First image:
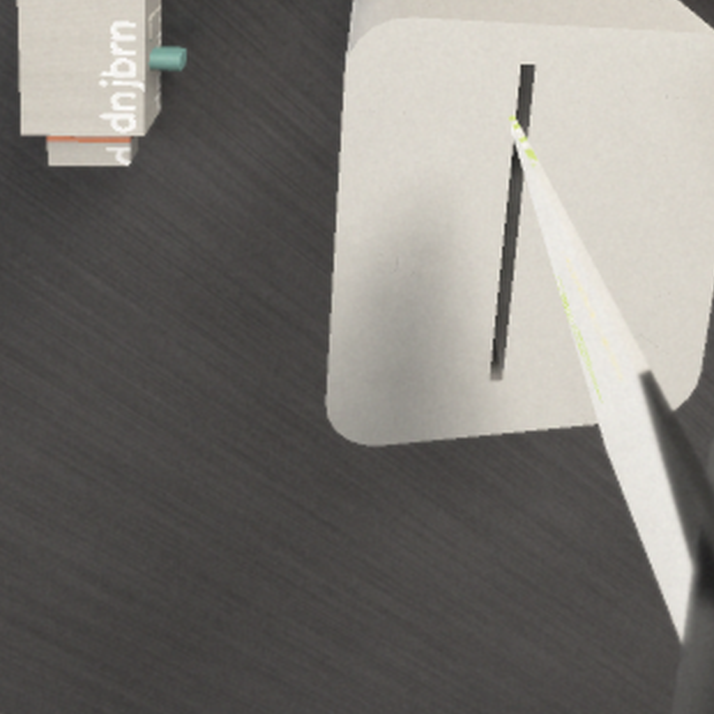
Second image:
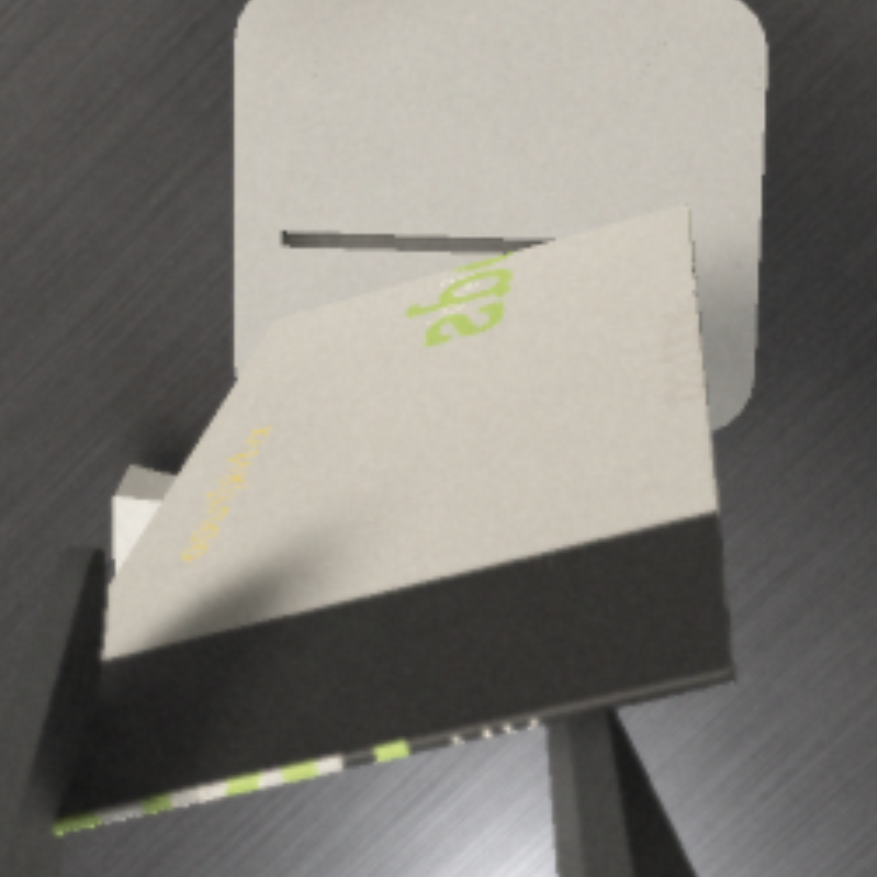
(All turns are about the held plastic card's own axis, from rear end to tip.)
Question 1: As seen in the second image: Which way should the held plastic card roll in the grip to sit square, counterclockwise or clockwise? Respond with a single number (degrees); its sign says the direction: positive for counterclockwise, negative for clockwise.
-20.2
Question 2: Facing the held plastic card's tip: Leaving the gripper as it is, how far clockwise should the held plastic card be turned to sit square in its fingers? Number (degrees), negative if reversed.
-20.2
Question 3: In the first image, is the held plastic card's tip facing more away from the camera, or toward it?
Away
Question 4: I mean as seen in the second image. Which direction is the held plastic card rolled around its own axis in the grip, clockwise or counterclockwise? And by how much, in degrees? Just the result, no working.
Counterclockwise, 20.2°
